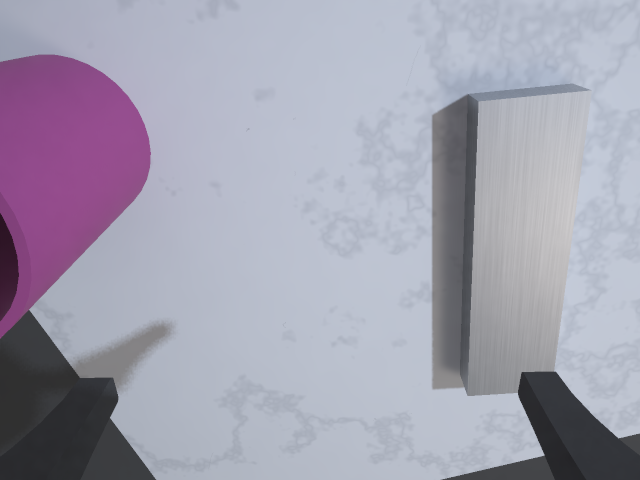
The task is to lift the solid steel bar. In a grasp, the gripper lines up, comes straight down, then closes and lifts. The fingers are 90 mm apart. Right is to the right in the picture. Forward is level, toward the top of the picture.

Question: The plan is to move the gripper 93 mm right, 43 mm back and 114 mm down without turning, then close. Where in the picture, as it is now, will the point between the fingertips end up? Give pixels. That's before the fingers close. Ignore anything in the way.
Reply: [523, 286]

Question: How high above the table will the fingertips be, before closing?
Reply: 26 mm

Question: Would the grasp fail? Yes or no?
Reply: Yes

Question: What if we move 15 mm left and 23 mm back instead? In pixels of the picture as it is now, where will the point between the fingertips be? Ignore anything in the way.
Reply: [253, 457]

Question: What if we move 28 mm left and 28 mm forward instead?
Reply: [174, 273]
